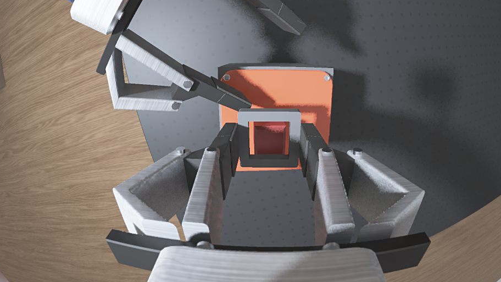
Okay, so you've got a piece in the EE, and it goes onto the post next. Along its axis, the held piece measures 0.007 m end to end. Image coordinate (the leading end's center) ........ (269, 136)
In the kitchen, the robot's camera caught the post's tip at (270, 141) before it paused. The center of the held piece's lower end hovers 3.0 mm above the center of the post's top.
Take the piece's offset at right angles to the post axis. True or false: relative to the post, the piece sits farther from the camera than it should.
False
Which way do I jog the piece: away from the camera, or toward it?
away
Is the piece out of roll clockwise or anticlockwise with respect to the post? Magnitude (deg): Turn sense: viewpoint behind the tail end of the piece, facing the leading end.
0°
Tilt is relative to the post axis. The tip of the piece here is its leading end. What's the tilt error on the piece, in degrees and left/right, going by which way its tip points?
6° right
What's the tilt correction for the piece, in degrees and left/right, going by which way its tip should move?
6° left
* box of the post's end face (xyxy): [257, 129, 283, 154]
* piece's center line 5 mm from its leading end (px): (269, 139)
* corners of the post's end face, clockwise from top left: (257, 129), (283, 129), (282, 153), (257, 154)
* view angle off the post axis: 21°
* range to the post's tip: 16.2 cm
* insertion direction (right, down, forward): [-0.07, -0.29, 0.95]
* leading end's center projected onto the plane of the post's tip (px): (268, 135)
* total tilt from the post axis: 6°
